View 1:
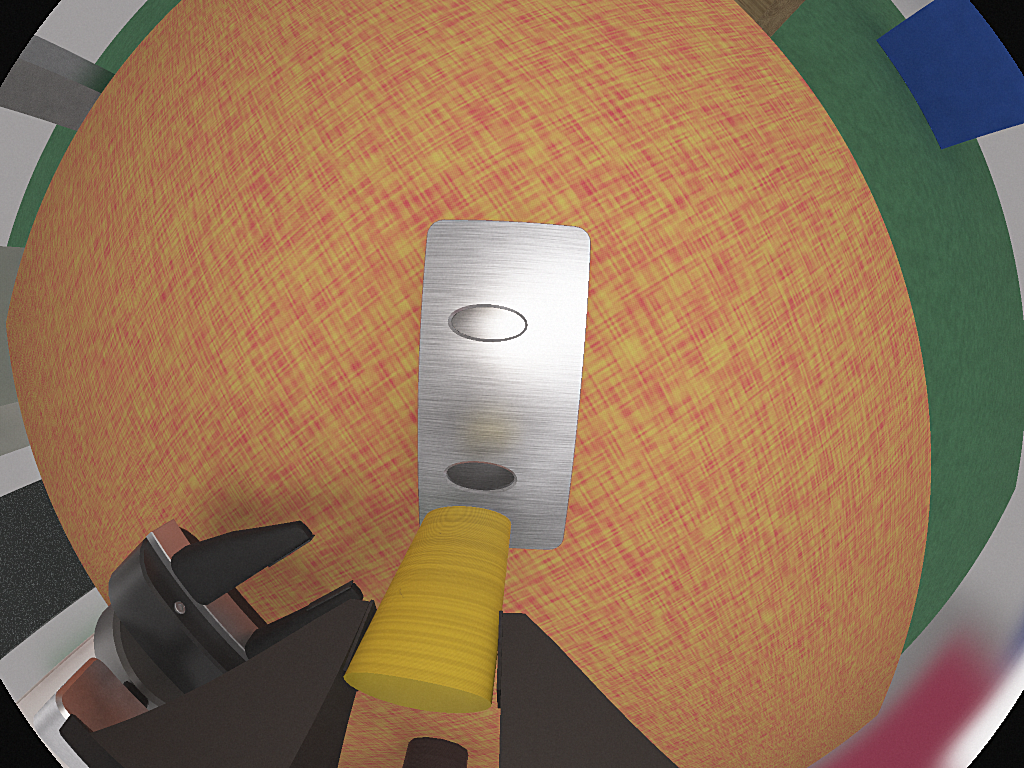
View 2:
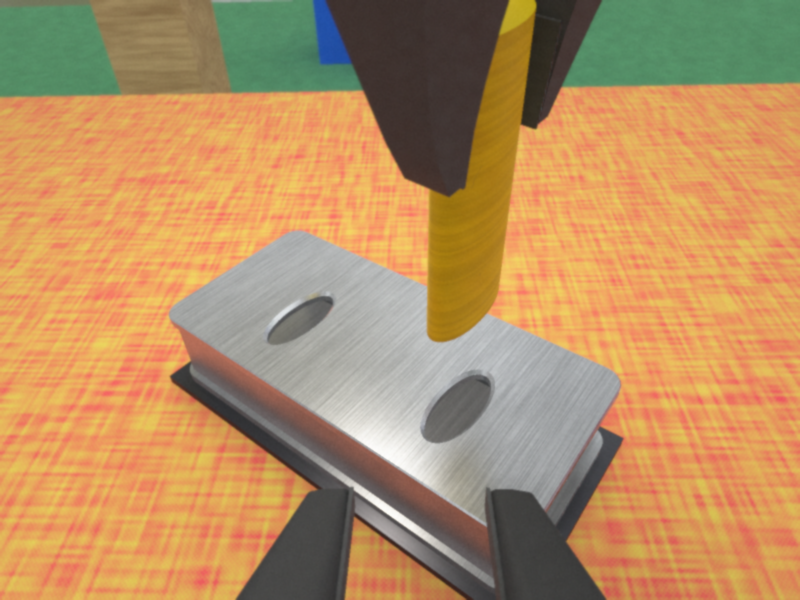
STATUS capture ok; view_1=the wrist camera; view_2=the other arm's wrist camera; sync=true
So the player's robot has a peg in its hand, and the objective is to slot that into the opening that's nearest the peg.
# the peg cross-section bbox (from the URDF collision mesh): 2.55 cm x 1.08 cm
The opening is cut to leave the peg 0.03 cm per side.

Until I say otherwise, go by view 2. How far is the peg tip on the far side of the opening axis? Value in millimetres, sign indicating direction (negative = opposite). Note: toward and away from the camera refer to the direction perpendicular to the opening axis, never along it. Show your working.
View 2: tip at (464, 305), opening at (458, 404)
View 1: tip at (467, 522), opening at (479, 477)
Let g be the gap along the axis, d the offset away from view 2's camera, and s the offset to the right in view 2
s ≈ -0.1 mm
In view 2 it looks 21.2 mm out along the axis: 0.63 g + 0.77 d = 21.2
In view 1 it looks 13.7 mm out along the axis: 0.4 g - 0.61 d + 0.68 s = 13.7
Solving: g = 34.0 mm, d = -0.3 mm
Final answer: -0.3
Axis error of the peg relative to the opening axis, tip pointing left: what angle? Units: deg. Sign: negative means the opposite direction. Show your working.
Tip at (464, 305)
30 mm back along its center line: (473, 186)
If it were straight, that would be at (471, 182)
The difference has a component of 2.5 px right
At about 5.49 px/mm, that's 2.5 / 5.49 = 0.5 mm
Its rear end leans asin(0.5 / 30) = 1° that way, so its tip points left
Final answer: 1
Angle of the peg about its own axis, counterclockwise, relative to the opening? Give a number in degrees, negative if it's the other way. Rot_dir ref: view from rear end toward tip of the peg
3
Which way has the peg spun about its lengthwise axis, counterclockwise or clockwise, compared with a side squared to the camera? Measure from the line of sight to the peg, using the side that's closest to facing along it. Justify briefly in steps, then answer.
Across its tip, its midline runs from (443, 296) to (485, 314)
Square to the camera, that would run from (439, 303) to (488, 307)
So it's rolled about 27° clockwise
Final answer: Clockwise
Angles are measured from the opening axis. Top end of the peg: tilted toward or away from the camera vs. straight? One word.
toward
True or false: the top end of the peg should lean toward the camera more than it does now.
False
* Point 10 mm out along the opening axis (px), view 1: (476, 488)
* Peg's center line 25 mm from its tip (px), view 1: (450, 576)
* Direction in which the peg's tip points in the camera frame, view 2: [0.02, 0.73, 0.68]
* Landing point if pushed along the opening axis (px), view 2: (458, 404)
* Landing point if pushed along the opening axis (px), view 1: (479, 477)
